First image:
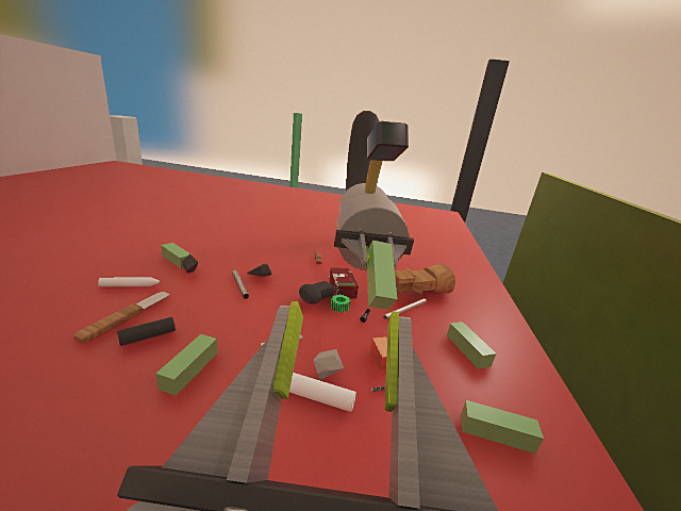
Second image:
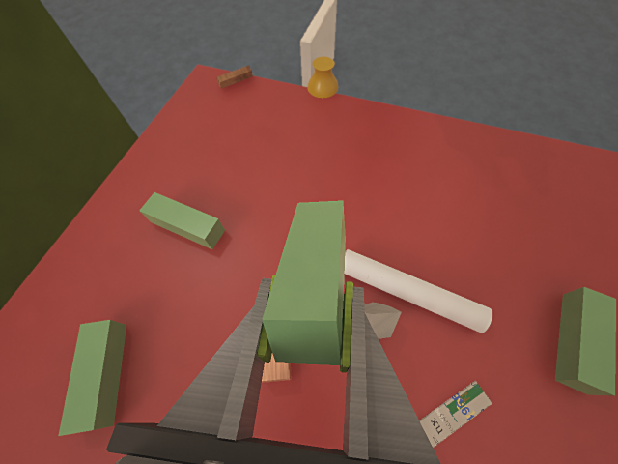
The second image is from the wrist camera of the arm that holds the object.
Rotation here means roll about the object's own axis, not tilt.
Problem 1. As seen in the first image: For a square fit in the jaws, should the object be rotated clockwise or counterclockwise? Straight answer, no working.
Counterclockwise
